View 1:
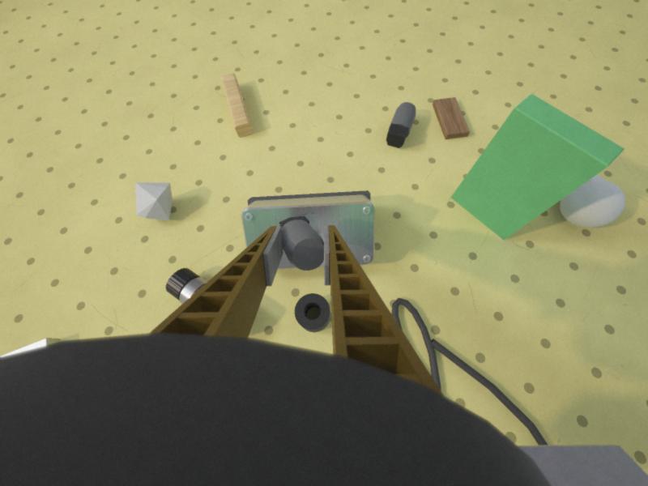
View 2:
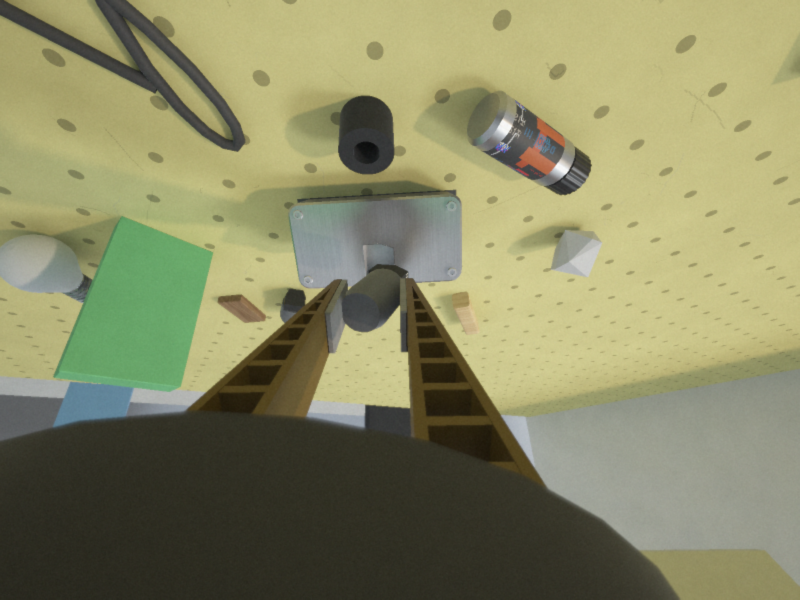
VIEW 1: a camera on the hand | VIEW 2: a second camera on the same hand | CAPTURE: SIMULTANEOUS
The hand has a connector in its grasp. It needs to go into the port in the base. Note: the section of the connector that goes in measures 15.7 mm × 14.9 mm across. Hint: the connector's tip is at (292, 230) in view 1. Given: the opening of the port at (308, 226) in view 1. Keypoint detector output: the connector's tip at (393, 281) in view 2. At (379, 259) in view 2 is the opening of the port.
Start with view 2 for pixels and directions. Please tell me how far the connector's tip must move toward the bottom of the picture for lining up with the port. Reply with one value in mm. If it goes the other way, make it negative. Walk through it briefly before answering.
Leading end at (393, 281), port at (379, 259)
Gap along the axis ≈ 22.7 mm
Pushed straight in, it lands at (393, 268)
Its miss has a component of 8.3 px toward the bottom of the picture
Scale that way ≈ 1.86 px/mm
Offset = 8.3 / 1.86 = 4.5 mm
Answer: -4.5

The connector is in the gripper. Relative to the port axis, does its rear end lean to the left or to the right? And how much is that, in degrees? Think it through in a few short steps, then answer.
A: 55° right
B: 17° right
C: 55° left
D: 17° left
Leading end at (393, 281)
30 mm back along its center line: (369, 304)
If it were straight, that would be at (391, 304)
The difference has a component of 22.7 px to the left
At about 2.59 px/mm, that's 22.7 / 2.59 = 8.8 mm
Its rear end leans asin(8.8 / 30) = 17° that way, so its leading end points to the right
Answer: D

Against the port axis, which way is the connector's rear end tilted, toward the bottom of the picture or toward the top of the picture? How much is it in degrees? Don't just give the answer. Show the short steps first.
Leading end at (393, 281)
30 mm back along its center line: (369, 304)
If it were straight, that would be at (391, 304)
The difference has a component of 0.9 px toward the bottom of the picture
At about 2.41 px/mm, that's 0.9 / 2.41 = 0.4 mm
Its rear end leans asin(0.4 / 30) = 1° that way, so its leading end points toward the top of the picture
Answer: down, 1°
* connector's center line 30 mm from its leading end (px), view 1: (304, 248)
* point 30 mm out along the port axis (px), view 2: (375, 276)
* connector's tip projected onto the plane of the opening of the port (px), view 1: (296, 219)

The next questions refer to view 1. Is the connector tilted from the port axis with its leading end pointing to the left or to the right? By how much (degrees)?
left, 16°

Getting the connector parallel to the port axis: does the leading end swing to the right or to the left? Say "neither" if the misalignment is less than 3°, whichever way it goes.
right

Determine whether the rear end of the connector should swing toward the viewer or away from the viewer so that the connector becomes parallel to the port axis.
away

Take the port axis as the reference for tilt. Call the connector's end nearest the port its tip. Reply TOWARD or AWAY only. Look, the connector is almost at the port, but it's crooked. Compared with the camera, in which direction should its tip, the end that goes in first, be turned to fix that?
TOWARD
